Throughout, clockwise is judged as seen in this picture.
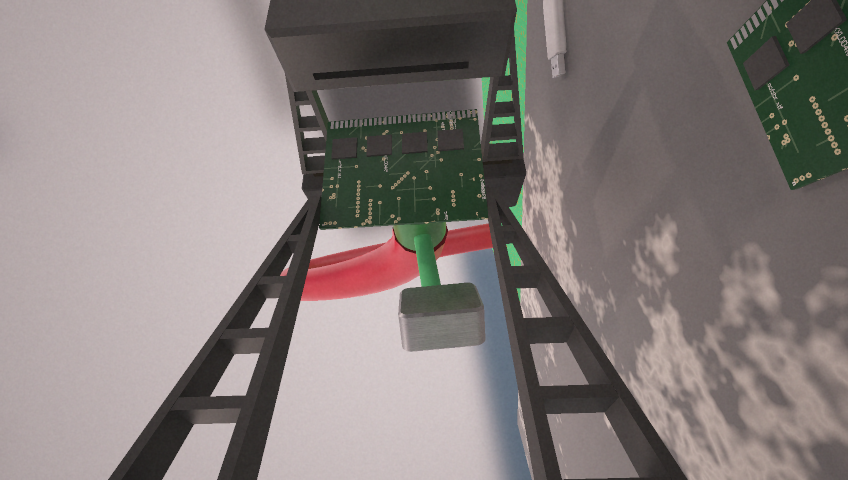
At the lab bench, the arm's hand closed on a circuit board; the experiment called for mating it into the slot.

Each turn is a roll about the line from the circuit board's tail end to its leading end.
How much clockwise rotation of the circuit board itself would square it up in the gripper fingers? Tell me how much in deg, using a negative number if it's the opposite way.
2
